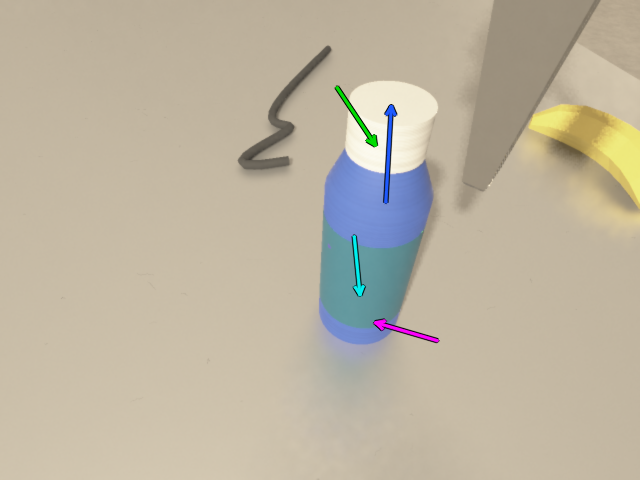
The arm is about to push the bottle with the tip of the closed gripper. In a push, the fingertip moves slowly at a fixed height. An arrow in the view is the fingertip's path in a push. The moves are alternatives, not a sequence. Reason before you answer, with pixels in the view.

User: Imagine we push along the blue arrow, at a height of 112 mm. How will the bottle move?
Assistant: Center of mass: [369, 241]
Path: [385, 202] to [391, 106]
The push is 112 mm up, and the edge of the base is 20 mm past the center of mass.
Tipping takes table friction over about 0.2, and most tables have more.
Answer: It starts to tip over.

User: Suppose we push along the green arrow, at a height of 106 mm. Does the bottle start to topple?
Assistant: Center of mass: [369, 241]
Path: [337, 87] to [375, 144]
The push is 106 mm up, and the edge of the base is 20 mm past the center of mass.
Tipping takes table friction over about 0.2, and most tables have more.
Answer: Yes.
